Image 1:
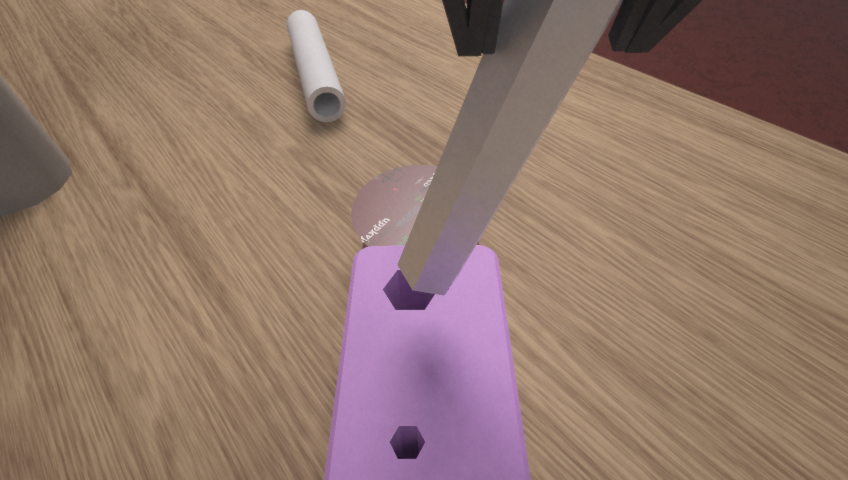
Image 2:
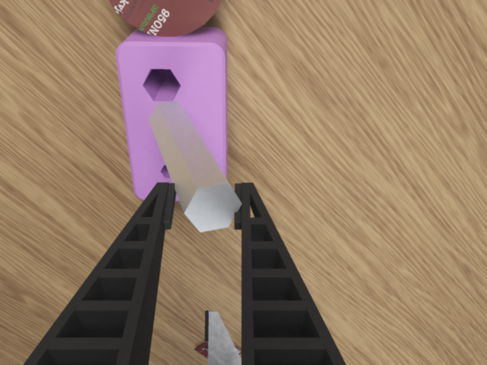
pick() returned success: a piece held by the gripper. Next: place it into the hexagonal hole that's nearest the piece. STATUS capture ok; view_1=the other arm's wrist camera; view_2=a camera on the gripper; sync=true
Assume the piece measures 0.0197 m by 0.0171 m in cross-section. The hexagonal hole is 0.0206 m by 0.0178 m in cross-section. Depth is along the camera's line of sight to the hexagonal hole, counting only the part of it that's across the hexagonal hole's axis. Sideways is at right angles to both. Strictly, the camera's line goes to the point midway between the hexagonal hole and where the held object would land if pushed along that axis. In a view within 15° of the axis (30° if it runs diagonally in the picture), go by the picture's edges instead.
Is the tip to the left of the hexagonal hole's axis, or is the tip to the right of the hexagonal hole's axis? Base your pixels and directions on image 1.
Right
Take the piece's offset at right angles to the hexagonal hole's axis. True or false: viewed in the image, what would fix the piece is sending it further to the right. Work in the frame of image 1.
False
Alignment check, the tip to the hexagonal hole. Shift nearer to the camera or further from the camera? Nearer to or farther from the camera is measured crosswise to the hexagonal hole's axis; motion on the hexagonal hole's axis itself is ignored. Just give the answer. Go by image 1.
Further
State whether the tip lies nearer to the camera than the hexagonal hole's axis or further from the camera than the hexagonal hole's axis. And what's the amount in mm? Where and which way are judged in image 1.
Nearer, 9.3 mm
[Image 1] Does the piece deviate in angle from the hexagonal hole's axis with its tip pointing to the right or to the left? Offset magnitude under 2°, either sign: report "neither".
Left
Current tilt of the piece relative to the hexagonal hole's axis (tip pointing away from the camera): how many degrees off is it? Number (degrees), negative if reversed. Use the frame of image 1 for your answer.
-1
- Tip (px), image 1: (428, 270)
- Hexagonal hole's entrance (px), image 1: (410, 289)
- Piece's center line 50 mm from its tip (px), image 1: (495, 137)
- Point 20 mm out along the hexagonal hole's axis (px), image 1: (408, 254)
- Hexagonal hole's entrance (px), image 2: (161, 85)
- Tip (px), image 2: (168, 118)
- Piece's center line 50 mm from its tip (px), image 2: (189, 159)
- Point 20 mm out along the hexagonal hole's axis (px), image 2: (155, 98)
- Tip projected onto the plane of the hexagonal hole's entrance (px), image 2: (175, 101)
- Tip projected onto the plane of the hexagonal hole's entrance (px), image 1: (428, 310)
